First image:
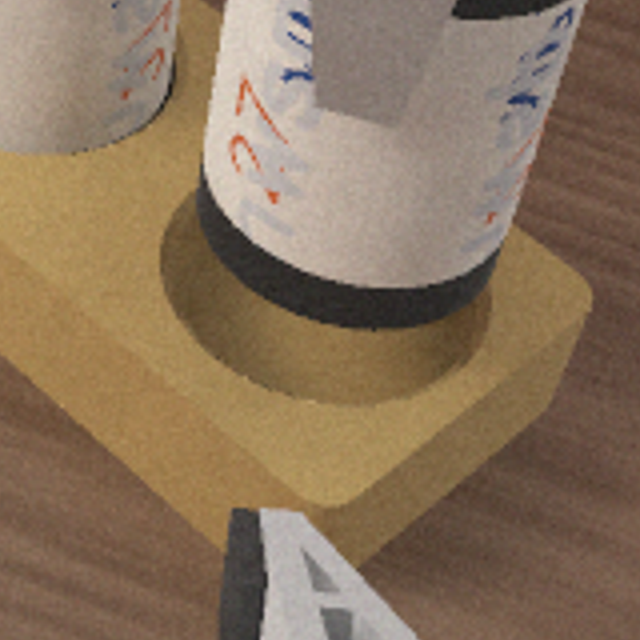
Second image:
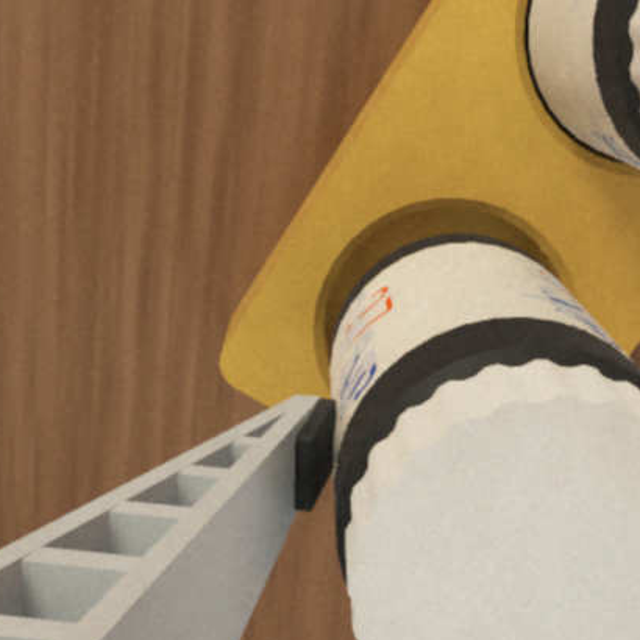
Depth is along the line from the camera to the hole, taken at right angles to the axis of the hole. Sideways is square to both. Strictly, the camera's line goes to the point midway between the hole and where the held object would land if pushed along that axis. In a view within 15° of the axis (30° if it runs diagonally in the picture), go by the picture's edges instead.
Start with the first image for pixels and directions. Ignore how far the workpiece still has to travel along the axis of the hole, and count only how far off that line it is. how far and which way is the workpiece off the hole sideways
1.0 mm right
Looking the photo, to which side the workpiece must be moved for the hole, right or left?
Left
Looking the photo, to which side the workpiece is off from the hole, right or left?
Right
